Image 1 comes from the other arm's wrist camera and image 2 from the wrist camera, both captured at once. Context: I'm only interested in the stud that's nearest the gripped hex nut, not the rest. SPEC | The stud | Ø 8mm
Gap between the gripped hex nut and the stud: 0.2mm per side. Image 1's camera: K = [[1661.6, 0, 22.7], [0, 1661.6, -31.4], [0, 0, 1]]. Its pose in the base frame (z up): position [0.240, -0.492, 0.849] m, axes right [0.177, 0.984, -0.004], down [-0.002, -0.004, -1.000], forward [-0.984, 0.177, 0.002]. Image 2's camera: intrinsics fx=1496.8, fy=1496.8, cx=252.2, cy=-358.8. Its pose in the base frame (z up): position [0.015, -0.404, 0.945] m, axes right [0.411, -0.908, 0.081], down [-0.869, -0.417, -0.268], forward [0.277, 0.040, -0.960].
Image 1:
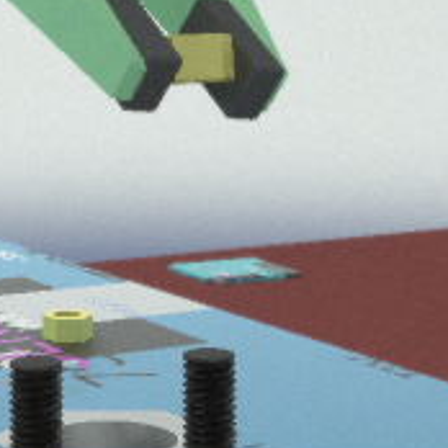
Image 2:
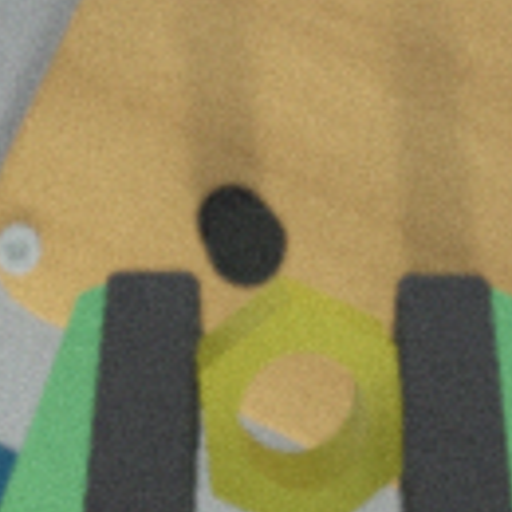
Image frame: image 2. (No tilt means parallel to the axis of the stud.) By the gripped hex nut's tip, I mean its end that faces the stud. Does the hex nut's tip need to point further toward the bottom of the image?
Yes
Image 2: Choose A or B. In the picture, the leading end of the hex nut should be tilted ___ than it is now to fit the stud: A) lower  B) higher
A
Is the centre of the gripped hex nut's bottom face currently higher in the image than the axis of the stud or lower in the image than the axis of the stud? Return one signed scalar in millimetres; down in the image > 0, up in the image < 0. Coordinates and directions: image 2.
4.6
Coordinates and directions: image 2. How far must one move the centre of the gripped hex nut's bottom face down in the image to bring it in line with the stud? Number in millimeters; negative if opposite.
-4.6
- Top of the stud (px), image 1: (209, 353)
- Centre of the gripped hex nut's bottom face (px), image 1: (187, 83)
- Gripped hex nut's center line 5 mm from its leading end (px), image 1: (184, 49)
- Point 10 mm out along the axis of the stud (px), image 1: (208, 285)
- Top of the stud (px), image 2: (247, 245)
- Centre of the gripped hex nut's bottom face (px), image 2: (293, 385)
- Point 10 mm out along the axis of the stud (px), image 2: (256, 259)
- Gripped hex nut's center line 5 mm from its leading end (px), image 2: (301, 411)
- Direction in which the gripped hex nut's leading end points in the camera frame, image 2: [-0.07, 0.15, 0.99]
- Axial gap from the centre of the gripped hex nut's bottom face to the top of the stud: 39.4 mm
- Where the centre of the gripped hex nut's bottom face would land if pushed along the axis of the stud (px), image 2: (248, 297)
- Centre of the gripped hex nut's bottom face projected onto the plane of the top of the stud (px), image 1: (188, 347)
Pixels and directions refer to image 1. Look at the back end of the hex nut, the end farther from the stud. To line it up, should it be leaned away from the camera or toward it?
Toward it
